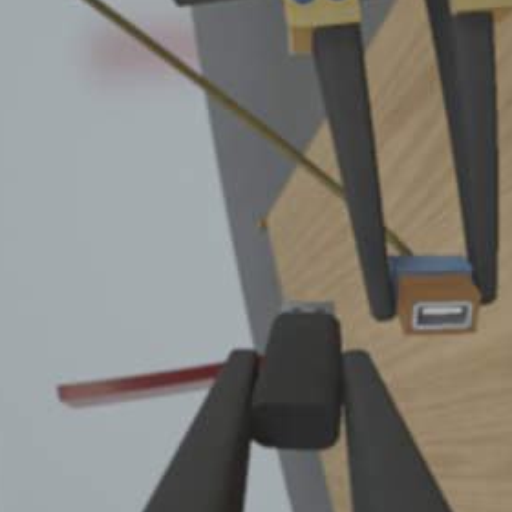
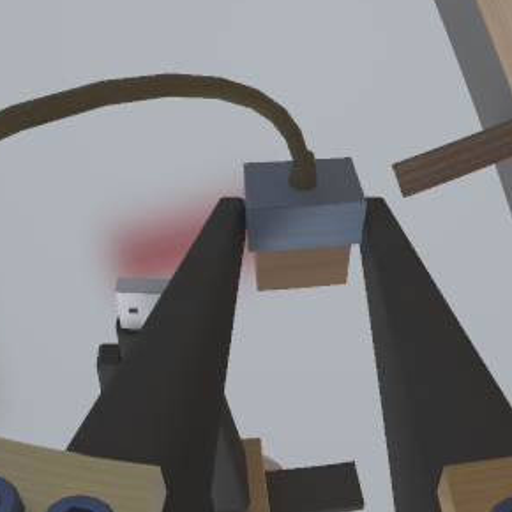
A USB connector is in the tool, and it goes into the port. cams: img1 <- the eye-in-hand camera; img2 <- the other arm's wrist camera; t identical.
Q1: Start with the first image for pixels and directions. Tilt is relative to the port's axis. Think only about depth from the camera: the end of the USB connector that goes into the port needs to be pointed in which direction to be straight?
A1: Toward the camera
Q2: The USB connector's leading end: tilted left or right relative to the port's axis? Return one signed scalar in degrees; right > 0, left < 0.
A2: +2
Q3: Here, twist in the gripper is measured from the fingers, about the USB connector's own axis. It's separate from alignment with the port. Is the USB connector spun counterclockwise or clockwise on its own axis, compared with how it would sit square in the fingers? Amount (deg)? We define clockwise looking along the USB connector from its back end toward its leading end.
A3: 0°
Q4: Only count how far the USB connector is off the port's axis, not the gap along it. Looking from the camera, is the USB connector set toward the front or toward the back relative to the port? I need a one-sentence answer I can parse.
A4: It is set toward the front.
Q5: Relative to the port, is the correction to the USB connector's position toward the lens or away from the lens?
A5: Away from the lens
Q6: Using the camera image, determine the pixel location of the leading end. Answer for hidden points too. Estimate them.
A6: [309, 309]
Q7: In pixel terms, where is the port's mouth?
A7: [442, 315]
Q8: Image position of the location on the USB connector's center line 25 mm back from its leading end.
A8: [303, 356]
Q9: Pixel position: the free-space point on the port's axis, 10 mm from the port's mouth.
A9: [451, 334]
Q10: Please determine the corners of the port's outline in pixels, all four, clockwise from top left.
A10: [417, 306], [468, 305], [466, 324], [416, 325]
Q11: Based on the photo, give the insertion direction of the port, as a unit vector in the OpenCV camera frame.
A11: [-0.01, -0.24, 0.97]
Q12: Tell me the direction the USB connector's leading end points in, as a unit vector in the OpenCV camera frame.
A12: [0.04, -0.17, 0.98]
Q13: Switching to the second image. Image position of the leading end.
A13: [144, 285]
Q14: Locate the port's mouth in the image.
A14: [298, 269]
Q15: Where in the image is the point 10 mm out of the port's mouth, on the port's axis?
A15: [297, 298]
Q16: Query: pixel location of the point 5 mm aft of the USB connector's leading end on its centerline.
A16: [146, 301]
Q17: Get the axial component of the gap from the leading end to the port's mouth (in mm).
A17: 0.6
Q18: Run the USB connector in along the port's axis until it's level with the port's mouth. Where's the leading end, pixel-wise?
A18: [144, 283]
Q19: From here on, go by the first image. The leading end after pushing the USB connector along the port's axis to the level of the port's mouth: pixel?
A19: [309, 308]
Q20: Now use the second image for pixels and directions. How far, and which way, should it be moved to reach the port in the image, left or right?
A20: 32.2 mm right
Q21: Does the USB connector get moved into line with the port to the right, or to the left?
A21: right
